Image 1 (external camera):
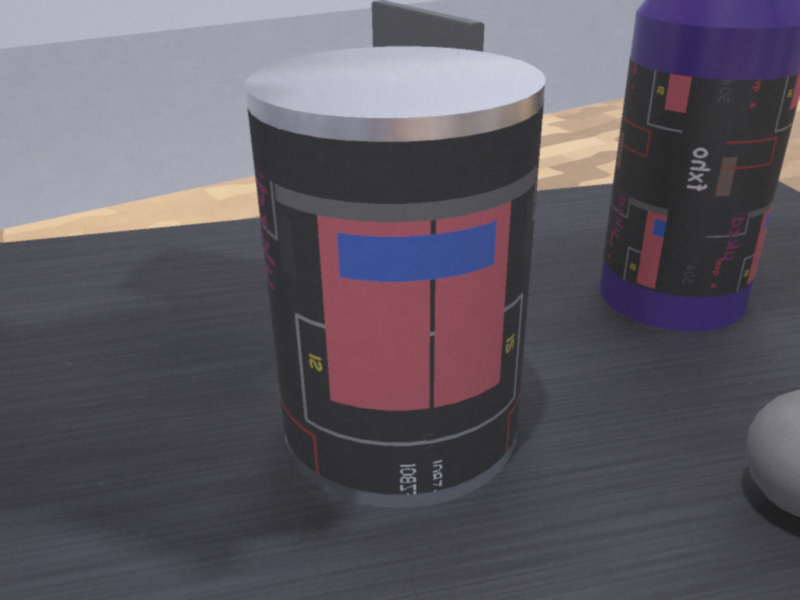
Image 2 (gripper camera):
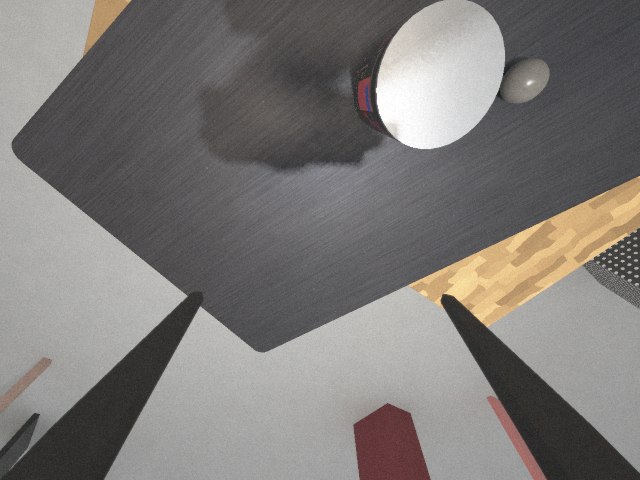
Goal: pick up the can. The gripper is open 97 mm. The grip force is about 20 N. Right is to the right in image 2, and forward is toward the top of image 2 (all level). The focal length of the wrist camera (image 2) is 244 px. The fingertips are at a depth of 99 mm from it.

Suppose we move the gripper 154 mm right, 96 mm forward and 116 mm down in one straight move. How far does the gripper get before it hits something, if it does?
About 178 mm

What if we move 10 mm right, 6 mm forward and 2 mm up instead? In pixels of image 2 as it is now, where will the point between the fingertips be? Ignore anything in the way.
(348, 288)

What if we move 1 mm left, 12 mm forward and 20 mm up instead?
(320, 312)

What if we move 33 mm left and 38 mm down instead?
(259, 248)

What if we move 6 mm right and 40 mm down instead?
(332, 245)

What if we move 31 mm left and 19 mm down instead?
(256, 269)

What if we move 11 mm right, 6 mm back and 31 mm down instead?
(342, 264)

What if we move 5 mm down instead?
(323, 287)

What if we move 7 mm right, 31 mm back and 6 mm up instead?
(339, 358)
